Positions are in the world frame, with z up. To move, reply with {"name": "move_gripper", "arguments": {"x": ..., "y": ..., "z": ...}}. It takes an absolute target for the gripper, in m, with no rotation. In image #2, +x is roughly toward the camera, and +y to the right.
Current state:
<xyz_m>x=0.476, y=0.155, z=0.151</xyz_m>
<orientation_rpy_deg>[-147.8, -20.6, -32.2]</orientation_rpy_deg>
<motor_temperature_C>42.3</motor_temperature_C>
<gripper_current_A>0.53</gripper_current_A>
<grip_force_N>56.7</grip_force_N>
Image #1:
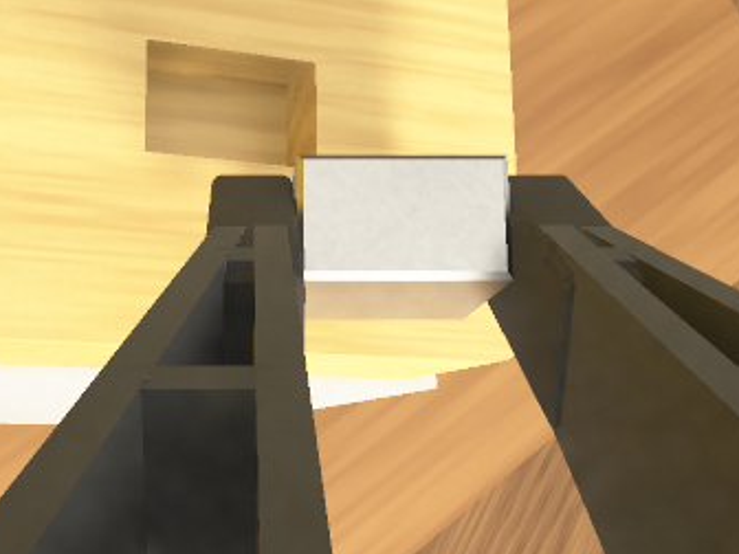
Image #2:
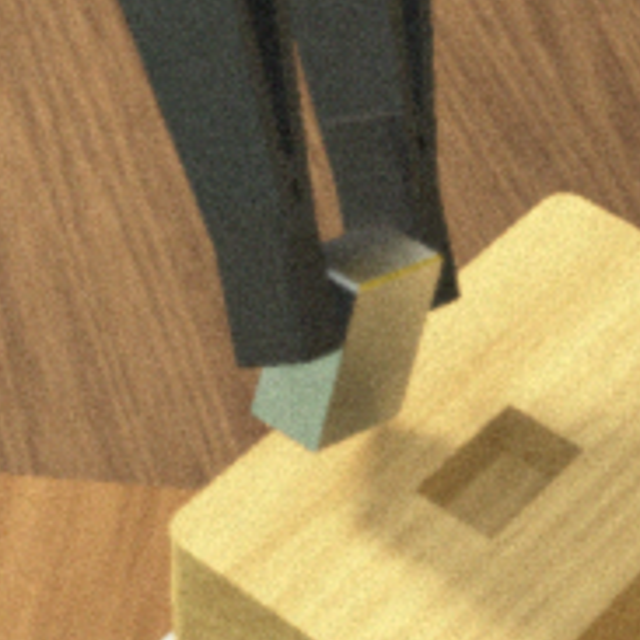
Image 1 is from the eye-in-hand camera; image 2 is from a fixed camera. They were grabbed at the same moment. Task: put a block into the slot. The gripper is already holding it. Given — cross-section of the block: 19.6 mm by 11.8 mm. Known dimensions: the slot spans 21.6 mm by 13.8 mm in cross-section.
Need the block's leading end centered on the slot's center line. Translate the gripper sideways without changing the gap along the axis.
{"name": "move_gripper", "arguments": {"x": 0.475, "y": 0.180, "z": 0.151}}
